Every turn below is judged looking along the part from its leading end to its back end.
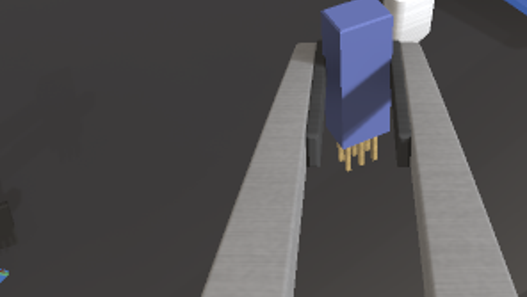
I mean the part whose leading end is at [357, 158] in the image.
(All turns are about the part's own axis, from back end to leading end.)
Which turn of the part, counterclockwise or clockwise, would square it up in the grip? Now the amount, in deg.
Counterclockwise, 28 deg
